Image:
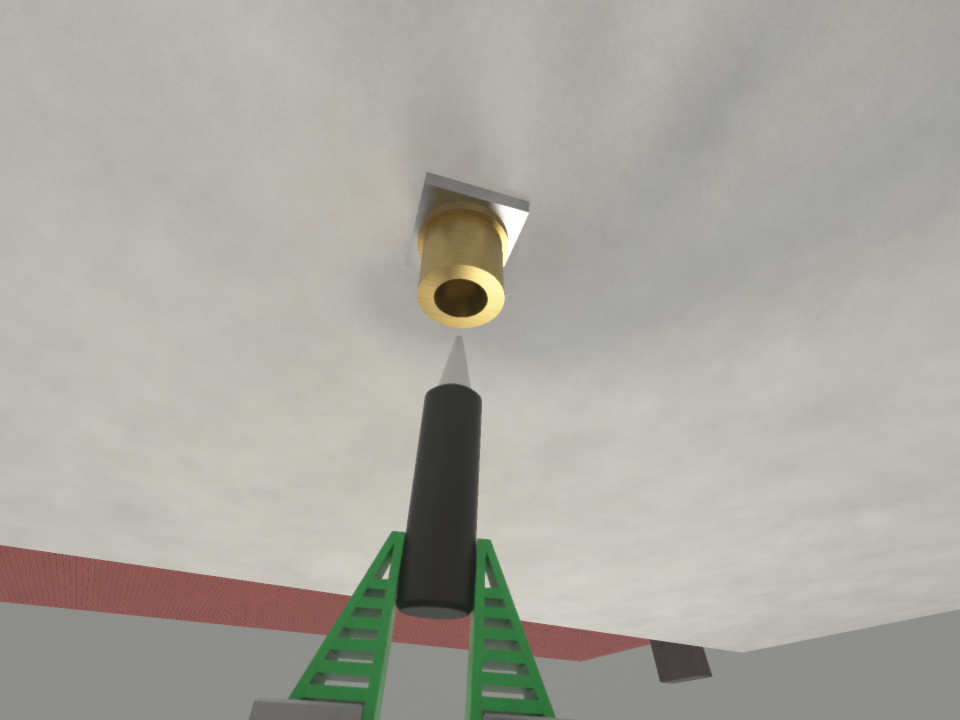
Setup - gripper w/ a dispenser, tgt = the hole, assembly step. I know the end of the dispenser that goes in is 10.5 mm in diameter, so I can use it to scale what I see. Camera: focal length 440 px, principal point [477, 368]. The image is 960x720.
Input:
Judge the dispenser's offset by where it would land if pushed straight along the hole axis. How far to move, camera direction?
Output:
8.8 mm toward the camera.
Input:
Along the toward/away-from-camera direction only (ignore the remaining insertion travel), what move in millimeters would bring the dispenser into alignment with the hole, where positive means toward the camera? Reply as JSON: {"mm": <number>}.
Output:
{"mm": 8.8}
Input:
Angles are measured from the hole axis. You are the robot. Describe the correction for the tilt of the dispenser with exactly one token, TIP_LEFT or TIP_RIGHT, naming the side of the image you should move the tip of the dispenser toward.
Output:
TIP_LEFT
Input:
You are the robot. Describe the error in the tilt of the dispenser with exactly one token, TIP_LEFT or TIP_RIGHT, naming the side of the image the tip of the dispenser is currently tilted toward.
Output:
TIP_RIGHT
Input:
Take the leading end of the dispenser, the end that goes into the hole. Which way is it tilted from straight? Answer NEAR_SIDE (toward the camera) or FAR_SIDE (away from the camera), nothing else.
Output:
FAR_SIDE
